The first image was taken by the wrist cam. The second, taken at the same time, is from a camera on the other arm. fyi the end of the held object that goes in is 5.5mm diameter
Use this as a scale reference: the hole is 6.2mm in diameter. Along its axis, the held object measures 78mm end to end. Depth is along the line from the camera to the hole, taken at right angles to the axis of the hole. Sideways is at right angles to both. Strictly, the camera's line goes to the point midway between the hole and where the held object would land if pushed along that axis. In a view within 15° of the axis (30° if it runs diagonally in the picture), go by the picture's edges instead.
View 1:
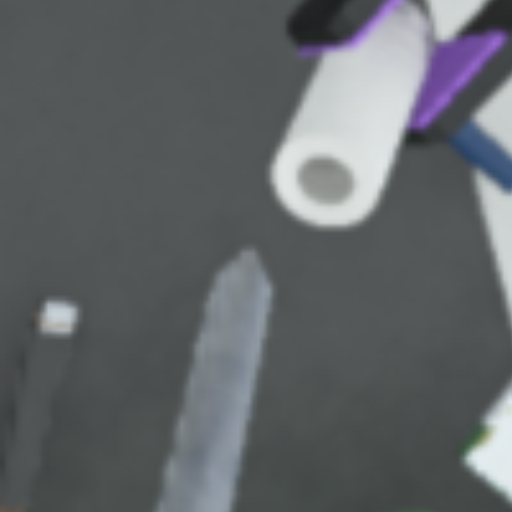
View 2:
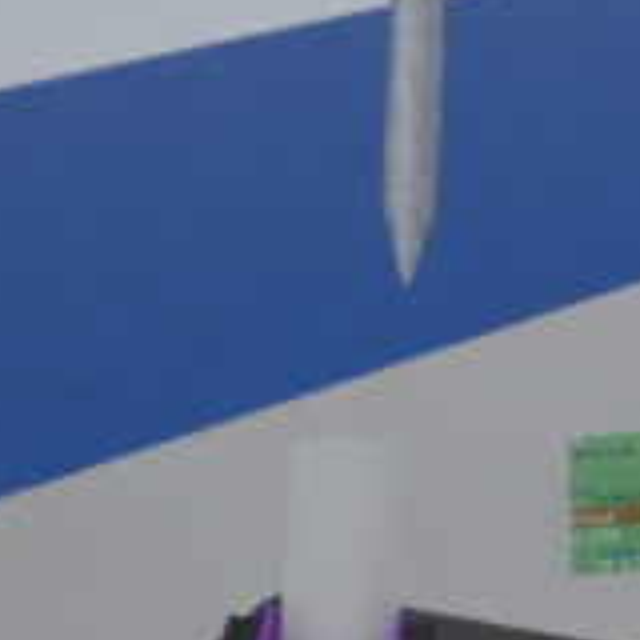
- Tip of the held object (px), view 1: (250, 251)
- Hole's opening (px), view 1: (325, 180)
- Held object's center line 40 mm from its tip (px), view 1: (200, 479)
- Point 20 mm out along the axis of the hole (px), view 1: (279, 291)
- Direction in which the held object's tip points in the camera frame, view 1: [0.05, -0.46, 0.89]
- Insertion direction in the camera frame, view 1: [0.21, -0.56, 0.80]
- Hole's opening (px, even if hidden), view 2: (351, 451)
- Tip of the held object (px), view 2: (406, 284)
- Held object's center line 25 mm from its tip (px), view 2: (415, 41)
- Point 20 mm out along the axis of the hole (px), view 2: (364, 260)
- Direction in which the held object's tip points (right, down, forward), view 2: [-0.04, 1.00, -0.07]
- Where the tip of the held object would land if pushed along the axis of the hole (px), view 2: (396, 455)
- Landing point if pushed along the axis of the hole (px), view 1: (293, 155)
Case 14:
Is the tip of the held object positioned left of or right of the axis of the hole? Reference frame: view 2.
Right
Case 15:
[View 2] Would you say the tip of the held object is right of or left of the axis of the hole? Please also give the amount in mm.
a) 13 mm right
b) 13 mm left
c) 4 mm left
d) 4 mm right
d
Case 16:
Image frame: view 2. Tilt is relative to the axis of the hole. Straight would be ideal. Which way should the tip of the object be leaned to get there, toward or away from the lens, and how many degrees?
Toward the lens, 12°
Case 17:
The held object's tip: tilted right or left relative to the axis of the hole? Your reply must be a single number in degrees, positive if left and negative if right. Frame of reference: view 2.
-1
